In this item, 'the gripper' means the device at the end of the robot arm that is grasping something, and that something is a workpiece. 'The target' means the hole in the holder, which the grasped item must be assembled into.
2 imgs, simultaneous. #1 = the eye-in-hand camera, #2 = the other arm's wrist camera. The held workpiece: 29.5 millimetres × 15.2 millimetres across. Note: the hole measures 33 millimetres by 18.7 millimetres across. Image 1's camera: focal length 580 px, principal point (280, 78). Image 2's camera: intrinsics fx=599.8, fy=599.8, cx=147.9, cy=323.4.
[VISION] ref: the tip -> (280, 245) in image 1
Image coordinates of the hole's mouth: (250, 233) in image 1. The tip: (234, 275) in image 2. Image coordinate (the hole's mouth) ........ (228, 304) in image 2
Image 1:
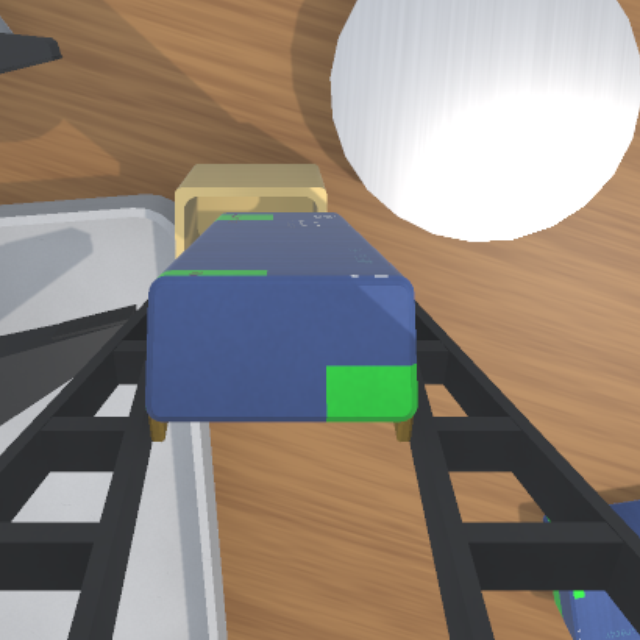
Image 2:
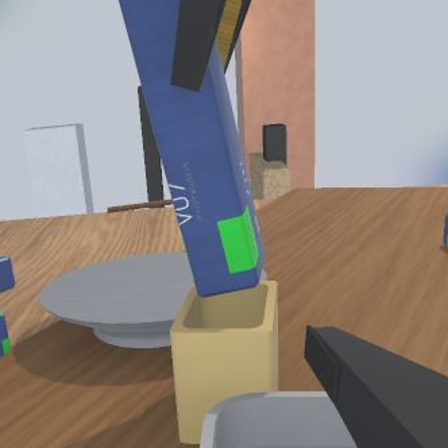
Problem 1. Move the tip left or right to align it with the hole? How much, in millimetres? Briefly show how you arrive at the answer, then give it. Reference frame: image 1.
Tip at (280, 245), hole at (250, 233)
Gap along the axis ≈ 5.2 mm
Pushed straight in, it lands at (280, 237)
Its miss has a component of 29.8 px right
Scale that way ≈ 4.05 px/mm
Offset = 29.8 / 4.05 = 7.4 mm
Final answer: left, 7.4 mm
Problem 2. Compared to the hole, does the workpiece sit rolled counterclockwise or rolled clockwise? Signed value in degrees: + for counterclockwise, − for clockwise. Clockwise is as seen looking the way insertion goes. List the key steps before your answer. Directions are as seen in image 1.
Across its tip, its midline runs from (222, 245) to (338, 244)
Matched to the hole, that would run from (222, 245) to (338, 244)
So it's rolled about 0°
Final answer: 0
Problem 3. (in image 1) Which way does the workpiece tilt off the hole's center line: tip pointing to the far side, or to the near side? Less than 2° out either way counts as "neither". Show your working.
If it were straight, the workpiece would be seen about 19° from end-on
It's seen about 8° from end-on
Its back end leans 19 - 8 = 11° to the near side, so its tip points to the far side
Final answer: far side
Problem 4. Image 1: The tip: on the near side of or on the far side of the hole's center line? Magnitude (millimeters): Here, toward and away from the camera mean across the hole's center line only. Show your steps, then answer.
Image 1: tip at (280, 245), hole at (250, 233)
Image 2: tip at (234, 275), hole at (228, 304)
Let g be the gap along the axis, d the offset away from image 1's camera, and s the offset to the right in image 1
s ≈ 7.4 mm
In image 1 it looks 1.5 mm out along the axis: 0.31 g + 0.95 d - 0.08 s = 1.5
In image 2 it looks 7.2 mm out along the axis: 0.94 g - 0.07 d + 0.33 s = 7.2
Solving: g = 5.1 mm, d = 0.5 mm
Final answer: far side, 0.5 mm
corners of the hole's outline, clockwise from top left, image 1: (183, 196), (317, 196), (317, 271), (184, 271)
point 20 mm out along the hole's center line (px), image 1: (246, 263)
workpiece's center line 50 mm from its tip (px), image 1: (280, 293)
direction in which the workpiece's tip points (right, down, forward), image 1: [0.00, 0.14, 0.99]
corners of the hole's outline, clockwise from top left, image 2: (200, 284), (268, 283), (262, 328), (179, 328)
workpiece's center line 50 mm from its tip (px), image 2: (184, 75)
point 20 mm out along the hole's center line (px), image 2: (224, 225)
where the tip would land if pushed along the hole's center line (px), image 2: (234, 294)
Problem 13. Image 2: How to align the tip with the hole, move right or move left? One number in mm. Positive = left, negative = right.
+1.9
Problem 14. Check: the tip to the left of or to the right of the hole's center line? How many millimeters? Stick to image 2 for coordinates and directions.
right, 1.9 mm
